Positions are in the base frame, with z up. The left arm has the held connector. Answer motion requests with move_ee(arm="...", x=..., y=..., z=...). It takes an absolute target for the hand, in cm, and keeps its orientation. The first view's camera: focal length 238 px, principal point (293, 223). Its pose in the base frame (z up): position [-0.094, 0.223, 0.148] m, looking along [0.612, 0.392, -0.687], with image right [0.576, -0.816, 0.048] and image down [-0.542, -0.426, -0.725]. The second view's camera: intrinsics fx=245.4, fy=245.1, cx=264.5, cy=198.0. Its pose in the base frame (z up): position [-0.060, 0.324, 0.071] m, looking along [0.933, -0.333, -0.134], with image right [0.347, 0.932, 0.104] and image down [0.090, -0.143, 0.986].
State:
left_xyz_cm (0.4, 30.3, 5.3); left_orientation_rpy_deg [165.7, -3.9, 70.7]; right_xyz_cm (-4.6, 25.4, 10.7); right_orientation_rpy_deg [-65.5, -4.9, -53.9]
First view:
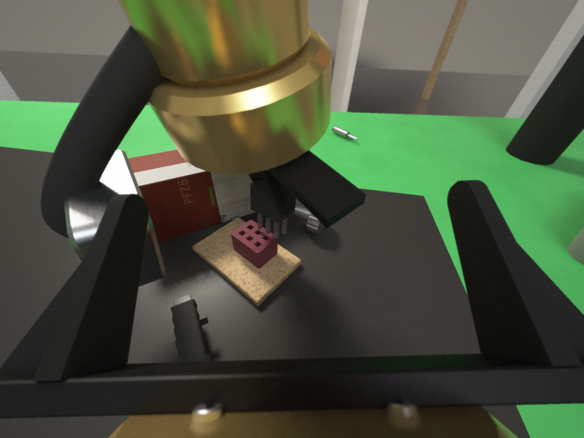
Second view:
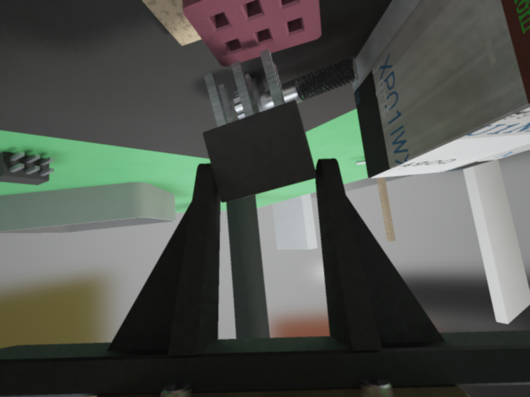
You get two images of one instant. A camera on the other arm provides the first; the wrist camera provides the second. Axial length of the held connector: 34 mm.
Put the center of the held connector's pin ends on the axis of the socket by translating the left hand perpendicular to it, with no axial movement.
move_ee(arm="left", x=-0.5, y=31.2, z=5.3)
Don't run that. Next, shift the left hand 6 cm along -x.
move_ee(arm="left", x=-5.6, y=30.3, z=5.3)
